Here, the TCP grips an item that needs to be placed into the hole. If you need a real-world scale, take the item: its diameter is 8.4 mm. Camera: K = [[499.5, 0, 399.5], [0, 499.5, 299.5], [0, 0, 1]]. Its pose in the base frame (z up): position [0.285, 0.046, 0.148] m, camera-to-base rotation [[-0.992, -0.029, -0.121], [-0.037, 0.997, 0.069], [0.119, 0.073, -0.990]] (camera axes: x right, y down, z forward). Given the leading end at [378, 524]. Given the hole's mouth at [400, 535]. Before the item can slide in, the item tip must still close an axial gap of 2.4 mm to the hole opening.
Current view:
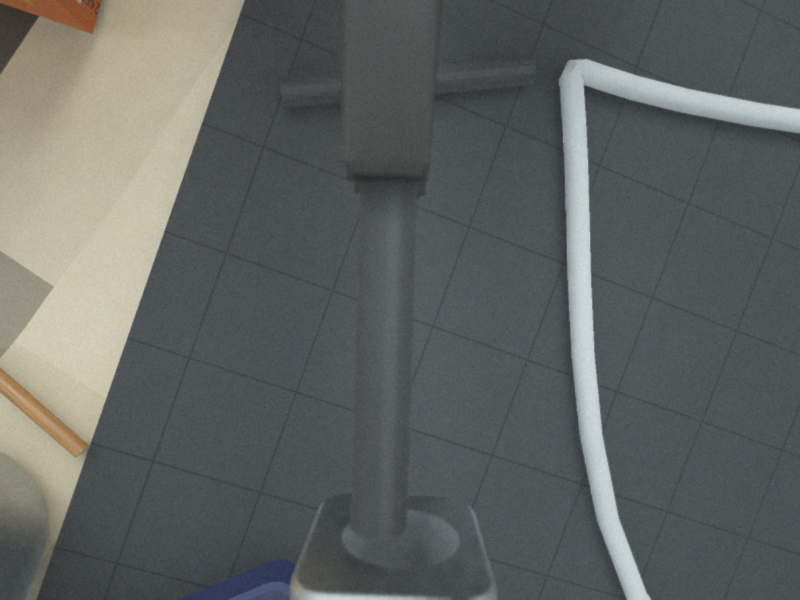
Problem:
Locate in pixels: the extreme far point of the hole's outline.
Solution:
[400, 509]

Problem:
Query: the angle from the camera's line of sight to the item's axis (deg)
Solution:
63.9°

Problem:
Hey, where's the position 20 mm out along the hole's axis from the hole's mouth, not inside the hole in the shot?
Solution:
[404, 406]

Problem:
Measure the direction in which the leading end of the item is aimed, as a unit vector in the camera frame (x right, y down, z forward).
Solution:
[-0.03, 1.00, 0.03]

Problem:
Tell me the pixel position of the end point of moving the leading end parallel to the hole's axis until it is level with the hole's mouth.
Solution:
[378, 540]

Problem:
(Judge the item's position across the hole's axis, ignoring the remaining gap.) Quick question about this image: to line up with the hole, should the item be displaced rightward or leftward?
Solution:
It should be displaced rightward.

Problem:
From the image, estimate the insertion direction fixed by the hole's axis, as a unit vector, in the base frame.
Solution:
[0.00, 1.00, 0.04]

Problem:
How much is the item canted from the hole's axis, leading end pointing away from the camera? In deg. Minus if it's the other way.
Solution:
0.0

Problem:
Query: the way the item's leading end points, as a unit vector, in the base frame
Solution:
[0.00, 1.00, 0.04]

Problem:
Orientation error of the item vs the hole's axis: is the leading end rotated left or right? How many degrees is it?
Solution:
right, 0.2°

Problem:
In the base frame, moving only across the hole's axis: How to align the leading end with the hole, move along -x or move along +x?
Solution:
-x

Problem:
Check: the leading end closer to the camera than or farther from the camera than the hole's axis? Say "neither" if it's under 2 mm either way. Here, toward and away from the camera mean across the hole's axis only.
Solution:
neither

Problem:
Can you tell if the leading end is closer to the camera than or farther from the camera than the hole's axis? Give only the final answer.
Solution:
closer
